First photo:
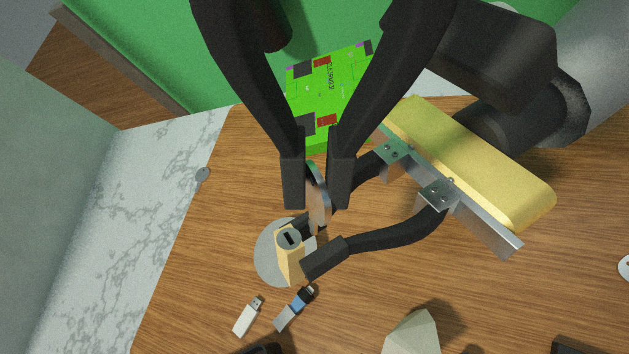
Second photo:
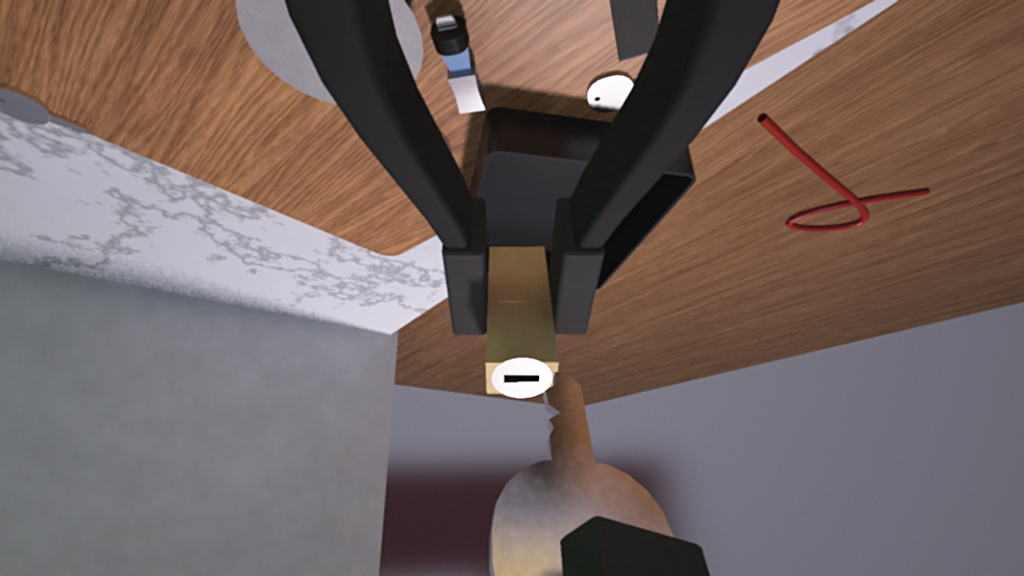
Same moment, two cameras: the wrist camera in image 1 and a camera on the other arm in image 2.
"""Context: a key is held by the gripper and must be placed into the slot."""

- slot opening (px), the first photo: (288, 238)
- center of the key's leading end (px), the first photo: (312, 232)
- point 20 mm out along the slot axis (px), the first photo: (287, 217)
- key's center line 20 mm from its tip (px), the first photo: (313, 209)
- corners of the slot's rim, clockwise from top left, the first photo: (283, 233), (287, 231), (294, 243), (290, 245)
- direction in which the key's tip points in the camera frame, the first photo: [-0.04, 0.65, 0.76]
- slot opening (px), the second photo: (521, 378)
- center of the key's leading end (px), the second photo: (559, 375)
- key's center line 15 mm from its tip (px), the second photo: (568, 443)
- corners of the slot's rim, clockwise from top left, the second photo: (503, 374), (540, 374), (539, 382), (503, 382)
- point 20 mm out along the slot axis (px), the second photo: (525, 460)
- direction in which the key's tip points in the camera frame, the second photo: [-0.03, -0.63, 0.77]
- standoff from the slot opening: 7.7 mm
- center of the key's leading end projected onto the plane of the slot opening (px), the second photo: (555, 346)
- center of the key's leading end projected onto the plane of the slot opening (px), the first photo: (312, 239)
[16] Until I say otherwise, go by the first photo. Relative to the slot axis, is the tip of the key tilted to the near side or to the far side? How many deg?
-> 1° to the far side
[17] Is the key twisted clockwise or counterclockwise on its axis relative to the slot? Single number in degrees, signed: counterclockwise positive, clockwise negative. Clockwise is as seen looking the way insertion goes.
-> -8
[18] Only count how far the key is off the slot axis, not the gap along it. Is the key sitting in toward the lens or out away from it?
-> in
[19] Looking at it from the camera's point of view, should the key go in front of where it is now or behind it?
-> behind
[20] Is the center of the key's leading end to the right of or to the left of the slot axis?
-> right
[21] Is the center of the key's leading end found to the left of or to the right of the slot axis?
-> right
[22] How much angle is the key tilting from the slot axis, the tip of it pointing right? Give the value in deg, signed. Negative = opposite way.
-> -1
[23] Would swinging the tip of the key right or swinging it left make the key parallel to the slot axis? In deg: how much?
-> 1° right
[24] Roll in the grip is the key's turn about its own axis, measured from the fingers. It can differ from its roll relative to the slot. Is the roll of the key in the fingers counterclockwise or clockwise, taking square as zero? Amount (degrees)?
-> 21° counterclockwise
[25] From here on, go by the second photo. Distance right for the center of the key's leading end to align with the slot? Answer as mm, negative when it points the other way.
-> -7.9
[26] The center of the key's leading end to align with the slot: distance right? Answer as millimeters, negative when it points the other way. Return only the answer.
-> -7.9
